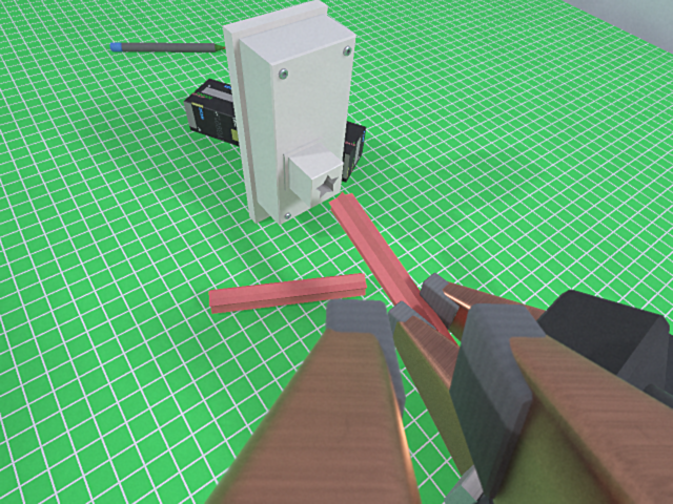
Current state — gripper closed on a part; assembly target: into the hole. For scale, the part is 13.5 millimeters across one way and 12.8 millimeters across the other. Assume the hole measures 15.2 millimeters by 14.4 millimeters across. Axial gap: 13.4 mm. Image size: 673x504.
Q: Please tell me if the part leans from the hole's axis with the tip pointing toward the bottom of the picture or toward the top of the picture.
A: Up
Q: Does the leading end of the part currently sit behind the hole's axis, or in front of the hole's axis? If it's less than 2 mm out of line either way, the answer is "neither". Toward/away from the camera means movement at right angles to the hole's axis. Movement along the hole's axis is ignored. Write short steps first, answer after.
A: Tip at [339, 200], hole at [326, 186]
Gap along the axis ≈ 13.4 mm
Pushed straight in, it lands at [322, 184]
Its miss has a component of 4.8 px toward the viewer
Scale that way ≈ 1.08 px/mm
Offset = 4.8 / 1.08 = 4.4 mm
Answer: In front
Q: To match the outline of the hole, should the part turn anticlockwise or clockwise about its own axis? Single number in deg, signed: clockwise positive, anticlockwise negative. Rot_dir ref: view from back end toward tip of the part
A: -1
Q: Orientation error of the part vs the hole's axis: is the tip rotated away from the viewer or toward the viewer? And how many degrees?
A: Toward, 4°
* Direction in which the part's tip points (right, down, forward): [-0.51, -0.80, 0.32]
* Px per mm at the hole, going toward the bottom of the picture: 2.0
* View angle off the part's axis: 66°
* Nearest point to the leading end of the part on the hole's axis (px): [343, 202]
